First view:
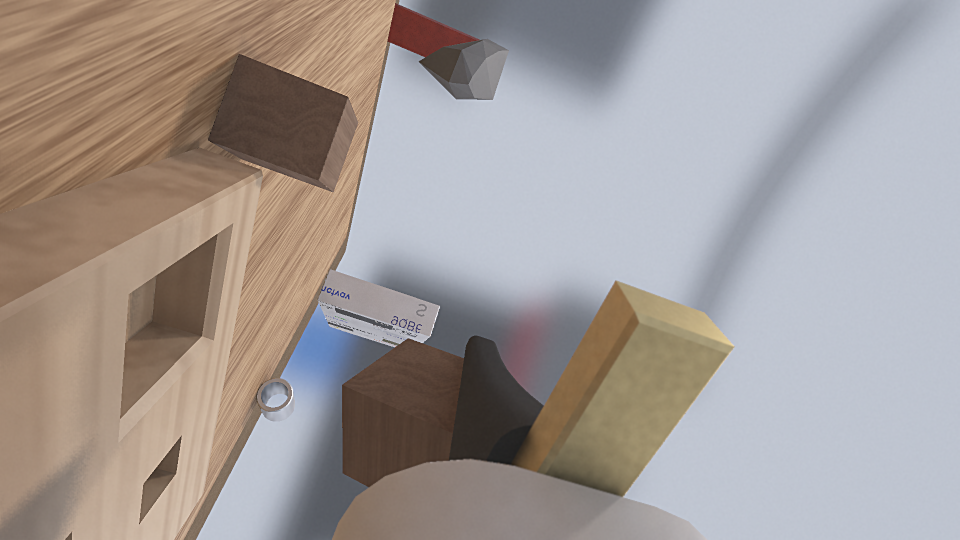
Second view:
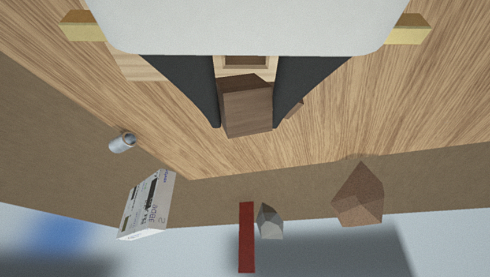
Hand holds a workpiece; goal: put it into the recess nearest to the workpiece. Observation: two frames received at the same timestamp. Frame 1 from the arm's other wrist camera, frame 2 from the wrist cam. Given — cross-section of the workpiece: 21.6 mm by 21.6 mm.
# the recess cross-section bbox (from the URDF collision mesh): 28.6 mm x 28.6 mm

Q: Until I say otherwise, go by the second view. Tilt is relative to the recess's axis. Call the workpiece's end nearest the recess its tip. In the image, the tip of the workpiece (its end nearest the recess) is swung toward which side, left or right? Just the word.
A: left
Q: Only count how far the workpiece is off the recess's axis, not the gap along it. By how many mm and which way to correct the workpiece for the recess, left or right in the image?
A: 5.3 mm right
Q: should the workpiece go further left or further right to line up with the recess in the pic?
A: further right
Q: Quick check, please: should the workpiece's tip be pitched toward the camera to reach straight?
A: Yes
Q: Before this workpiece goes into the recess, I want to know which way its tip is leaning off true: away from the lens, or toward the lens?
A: Away from the lens
